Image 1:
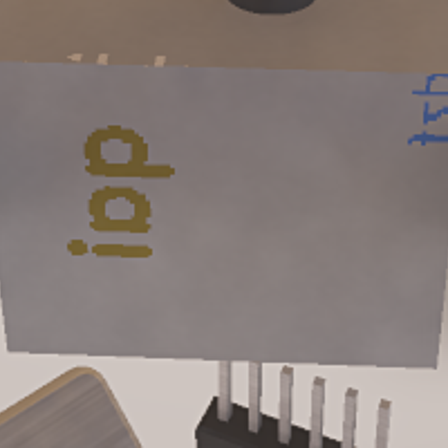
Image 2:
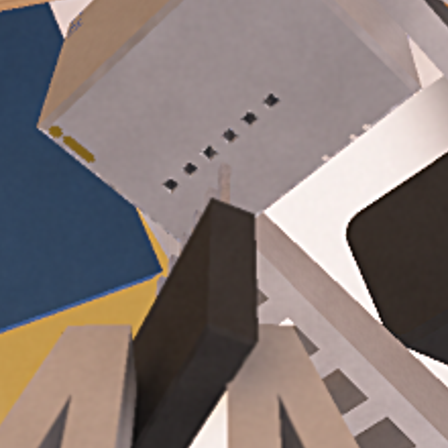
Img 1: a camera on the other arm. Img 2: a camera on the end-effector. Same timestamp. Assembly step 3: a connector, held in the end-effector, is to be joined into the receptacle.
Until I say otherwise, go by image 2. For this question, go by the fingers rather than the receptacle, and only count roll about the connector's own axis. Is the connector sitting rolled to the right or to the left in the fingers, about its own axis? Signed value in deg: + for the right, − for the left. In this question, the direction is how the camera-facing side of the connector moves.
25.6

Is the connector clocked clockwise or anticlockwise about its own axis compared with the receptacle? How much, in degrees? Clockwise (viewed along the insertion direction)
Anticlockwise, 20.7°

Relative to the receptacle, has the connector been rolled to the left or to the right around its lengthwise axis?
Left

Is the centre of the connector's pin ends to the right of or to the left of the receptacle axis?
Left

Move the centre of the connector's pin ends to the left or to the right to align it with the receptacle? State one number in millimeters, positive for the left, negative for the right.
-2.0

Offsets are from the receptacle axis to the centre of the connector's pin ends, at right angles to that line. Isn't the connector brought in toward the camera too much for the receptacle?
No

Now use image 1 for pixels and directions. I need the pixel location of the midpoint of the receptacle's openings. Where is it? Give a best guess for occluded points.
[268, 272]

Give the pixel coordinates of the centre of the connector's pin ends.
[302, 375]

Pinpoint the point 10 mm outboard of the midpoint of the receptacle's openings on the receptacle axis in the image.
[267, 374]

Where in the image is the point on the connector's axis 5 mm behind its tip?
[301, 422]

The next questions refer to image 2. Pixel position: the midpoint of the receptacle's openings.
[219, 144]

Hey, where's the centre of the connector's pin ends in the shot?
[192, 225]

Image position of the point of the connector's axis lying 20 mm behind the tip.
[182, 397]

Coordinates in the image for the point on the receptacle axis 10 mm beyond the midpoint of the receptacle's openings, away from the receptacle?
[217, 207]

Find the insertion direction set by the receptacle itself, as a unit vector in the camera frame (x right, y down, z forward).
[0.05, -0.58, 0.81]

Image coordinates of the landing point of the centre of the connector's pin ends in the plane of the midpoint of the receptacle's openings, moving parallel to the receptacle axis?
[196, 160]

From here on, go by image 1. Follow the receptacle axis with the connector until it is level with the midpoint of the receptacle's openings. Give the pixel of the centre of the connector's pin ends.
[306, 271]
